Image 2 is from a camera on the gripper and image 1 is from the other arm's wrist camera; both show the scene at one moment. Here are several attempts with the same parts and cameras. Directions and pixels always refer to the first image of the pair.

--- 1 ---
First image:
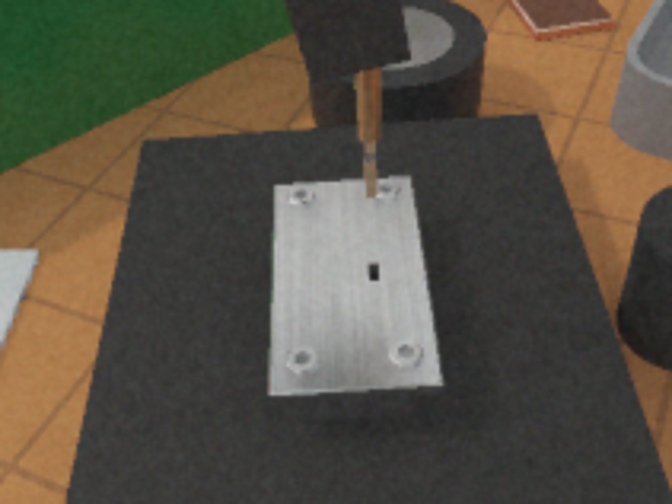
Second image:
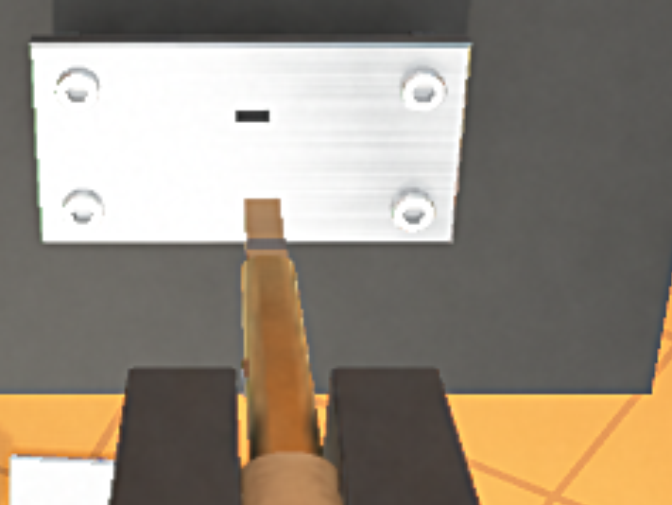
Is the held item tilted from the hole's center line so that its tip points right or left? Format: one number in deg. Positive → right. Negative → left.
0
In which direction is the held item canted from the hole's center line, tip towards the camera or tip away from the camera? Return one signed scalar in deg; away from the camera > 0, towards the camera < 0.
0
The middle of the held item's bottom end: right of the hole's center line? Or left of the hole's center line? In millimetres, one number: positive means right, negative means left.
0.0
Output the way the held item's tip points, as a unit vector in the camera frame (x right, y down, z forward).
[0.05, 0.65, 0.76]

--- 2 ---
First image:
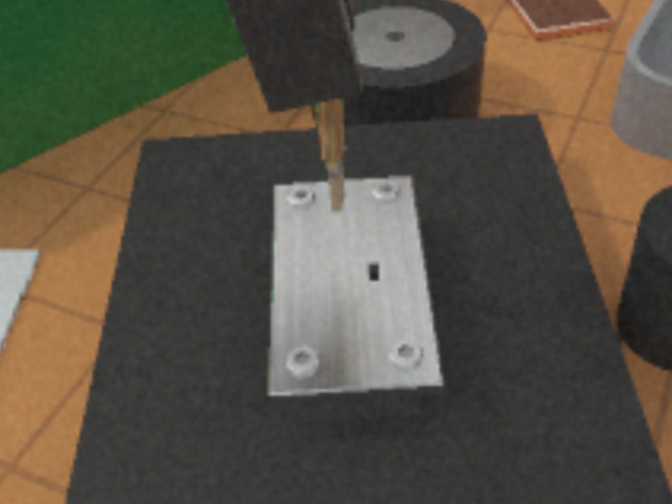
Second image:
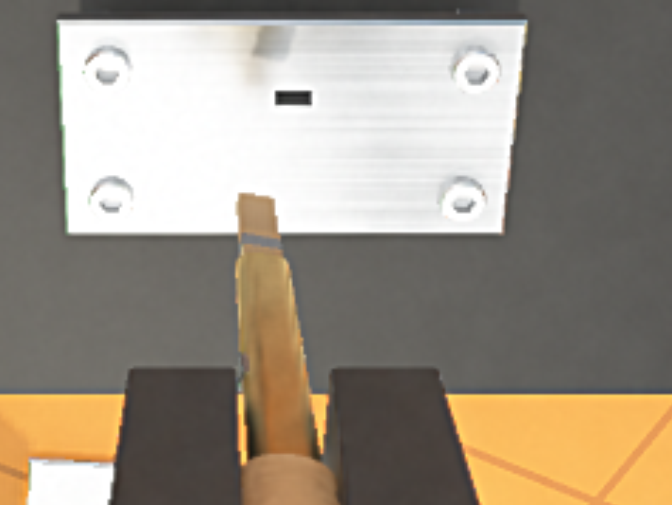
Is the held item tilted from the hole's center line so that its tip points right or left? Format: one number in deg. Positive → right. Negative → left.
1
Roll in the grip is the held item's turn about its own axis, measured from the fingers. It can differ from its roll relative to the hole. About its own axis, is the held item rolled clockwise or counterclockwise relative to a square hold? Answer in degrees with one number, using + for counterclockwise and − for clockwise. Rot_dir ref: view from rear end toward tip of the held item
-12
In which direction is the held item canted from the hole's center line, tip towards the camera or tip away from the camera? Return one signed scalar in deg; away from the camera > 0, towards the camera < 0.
1
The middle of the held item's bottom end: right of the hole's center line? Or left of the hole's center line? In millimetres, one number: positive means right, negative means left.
-5.5
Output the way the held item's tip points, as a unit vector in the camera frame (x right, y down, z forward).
[0.07, 0.64, 0.77]

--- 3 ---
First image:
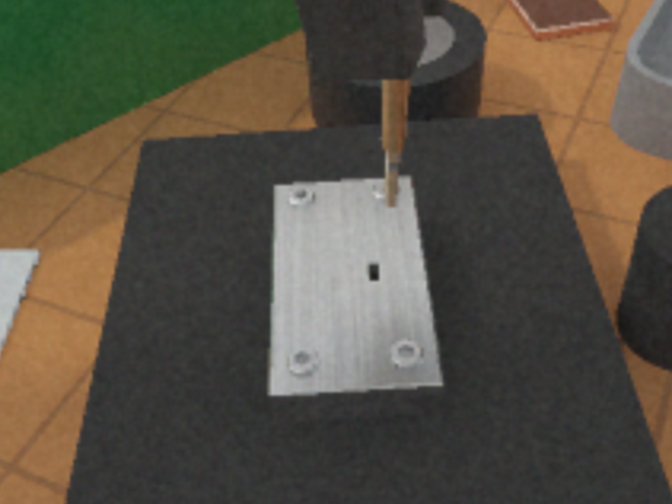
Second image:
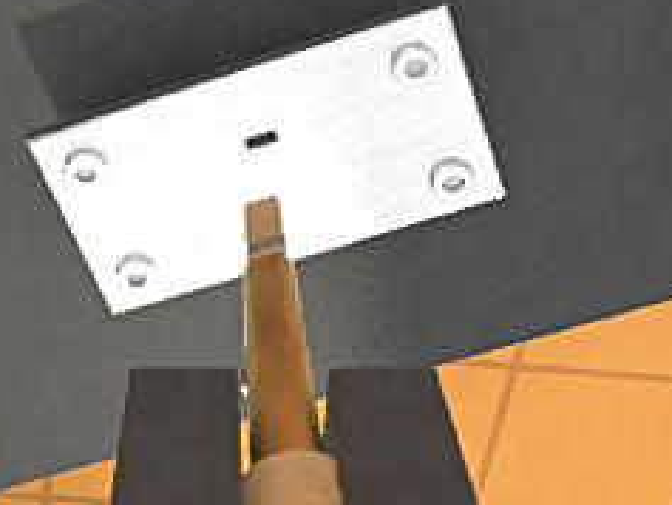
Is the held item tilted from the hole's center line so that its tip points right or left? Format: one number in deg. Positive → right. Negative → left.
-2
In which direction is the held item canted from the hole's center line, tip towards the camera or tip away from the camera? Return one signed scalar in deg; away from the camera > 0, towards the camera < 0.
0
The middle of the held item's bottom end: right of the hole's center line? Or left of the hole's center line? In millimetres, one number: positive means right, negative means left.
3.0
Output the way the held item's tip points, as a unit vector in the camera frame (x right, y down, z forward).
[0.01, 0.65, 0.76]

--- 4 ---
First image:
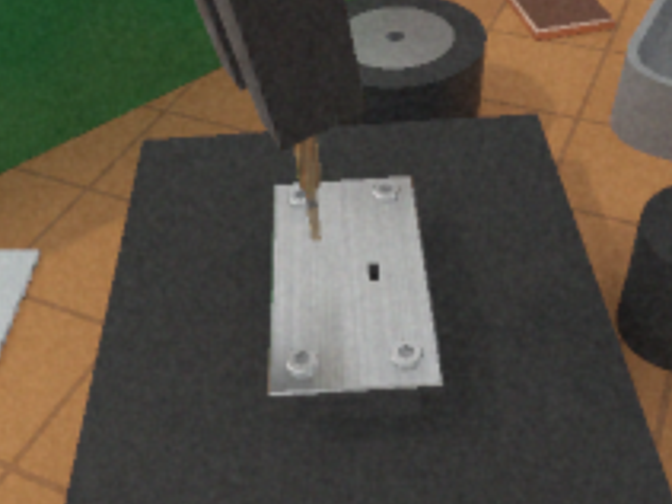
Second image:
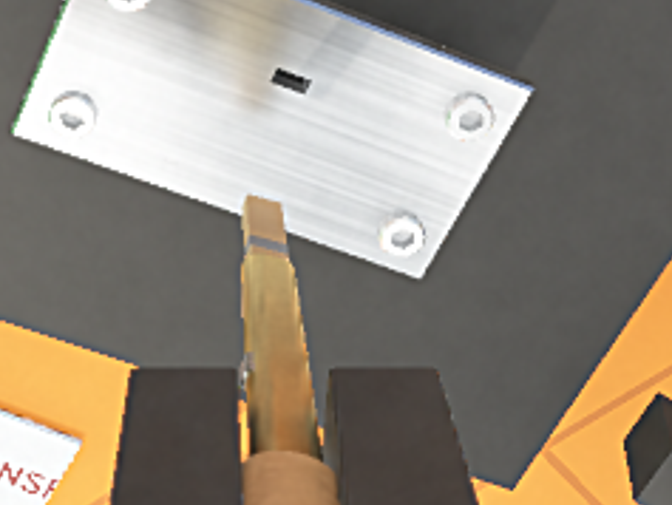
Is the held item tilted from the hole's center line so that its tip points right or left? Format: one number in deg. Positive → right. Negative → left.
0
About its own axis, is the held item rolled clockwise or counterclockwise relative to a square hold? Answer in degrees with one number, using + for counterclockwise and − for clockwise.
-17
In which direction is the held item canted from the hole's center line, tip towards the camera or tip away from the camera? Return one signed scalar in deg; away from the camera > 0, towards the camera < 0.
0
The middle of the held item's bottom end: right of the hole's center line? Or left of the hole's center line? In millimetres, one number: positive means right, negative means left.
-9.6
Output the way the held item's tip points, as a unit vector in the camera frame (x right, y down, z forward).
[0.05, 0.65, 0.76]

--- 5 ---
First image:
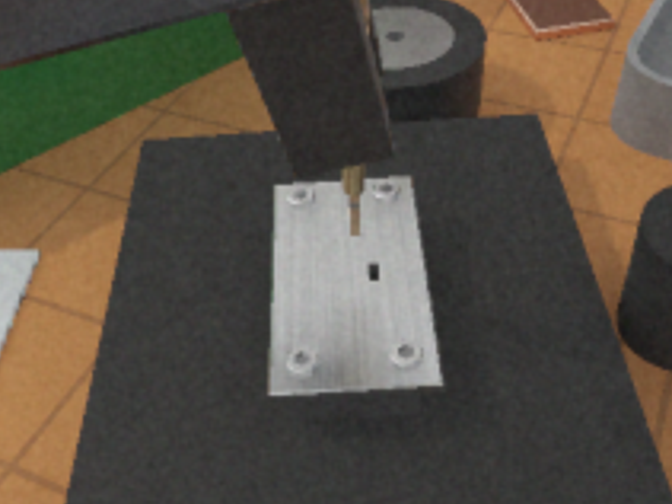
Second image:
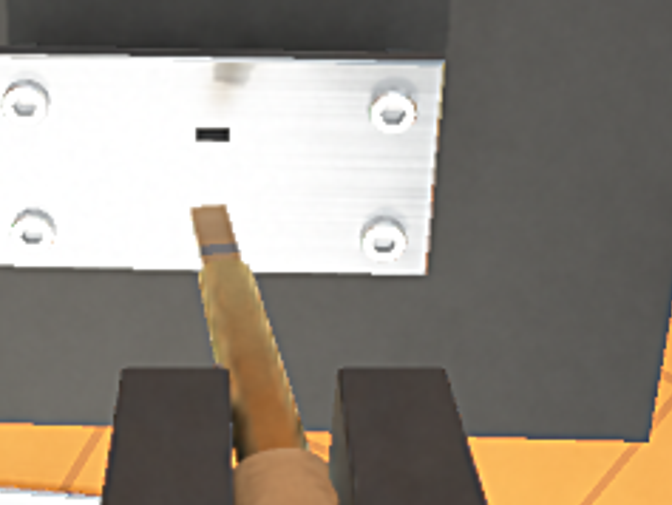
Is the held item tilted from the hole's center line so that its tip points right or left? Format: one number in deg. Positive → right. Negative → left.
-1
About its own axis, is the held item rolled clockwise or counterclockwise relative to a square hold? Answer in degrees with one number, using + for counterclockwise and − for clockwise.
0
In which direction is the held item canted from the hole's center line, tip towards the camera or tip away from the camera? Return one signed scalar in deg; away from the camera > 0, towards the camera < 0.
10
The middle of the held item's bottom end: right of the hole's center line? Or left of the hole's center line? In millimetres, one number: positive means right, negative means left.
-2.9
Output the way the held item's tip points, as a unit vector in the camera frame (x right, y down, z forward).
[0.04, 0.51, 0.86]
